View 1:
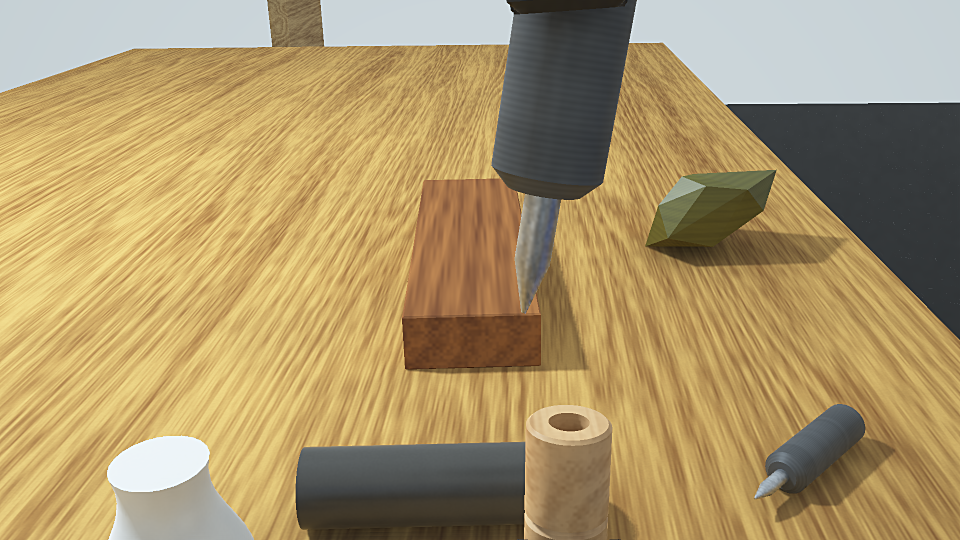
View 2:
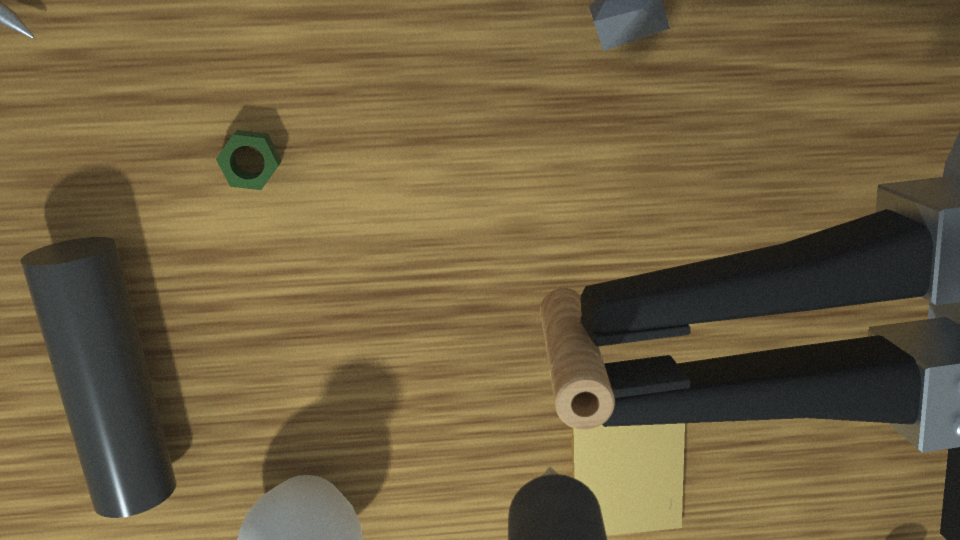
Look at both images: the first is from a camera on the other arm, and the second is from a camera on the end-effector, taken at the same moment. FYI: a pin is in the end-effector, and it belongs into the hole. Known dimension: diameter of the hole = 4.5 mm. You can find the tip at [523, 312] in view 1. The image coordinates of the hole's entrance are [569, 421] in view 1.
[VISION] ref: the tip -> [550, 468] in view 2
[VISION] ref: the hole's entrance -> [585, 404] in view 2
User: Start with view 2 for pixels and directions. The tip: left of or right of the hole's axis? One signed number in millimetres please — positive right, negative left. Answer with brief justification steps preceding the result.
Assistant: Tip at [550, 468], hole at [585, 404]
Gap along the axis ≈ 10.4 mm
Pushed straight in, it lands at [545, 434]
Its miss has a component of 44.2 px left
Scale that way ≈ 6.26 px/mm
Offset = 44.2 / 6.26 = 7.1 mm
Final answer: -7.1
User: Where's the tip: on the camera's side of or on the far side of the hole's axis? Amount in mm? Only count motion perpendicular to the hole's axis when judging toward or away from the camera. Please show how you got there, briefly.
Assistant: View 2: tip at [550, 468], hole at [585, 404]
View 1: tip at [523, 312], hole at [569, 421]
Let g be the gap along the axis, d the offset away from view 2's camera, and s the offset to the right in view 2
s ≈ -7.1 mm
In view 2 it looks 8.2 mm out along the axis: 0.47 g + 0.88 d + 0.05 s = 8.2
In view 1 it looks 12.0 mm out along the axis: 0.9 g - 0.09 d - 0.43 s = 12.0
Solving: g = 10.4 mm, d = 4.2 mm
Final answer: Far side, 4.2 mm
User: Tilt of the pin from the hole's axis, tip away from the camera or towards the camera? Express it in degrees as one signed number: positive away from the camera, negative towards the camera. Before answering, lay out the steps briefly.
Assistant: If it were straight, the pin would be seen about 32° from end-on
It's seen about 23° from end-on
Its back end leans 32 - 23 = 9° towards the camera, so its tip points away from the camera
Final answer: 9
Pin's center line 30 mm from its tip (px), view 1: [569, 41]
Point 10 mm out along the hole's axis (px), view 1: [571, 336]
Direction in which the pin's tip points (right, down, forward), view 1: [-0.14, 0.95, 0.27]
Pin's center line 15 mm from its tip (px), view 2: [554, 514]
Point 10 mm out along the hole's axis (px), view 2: [592, 435]
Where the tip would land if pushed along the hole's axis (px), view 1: [522, 396]
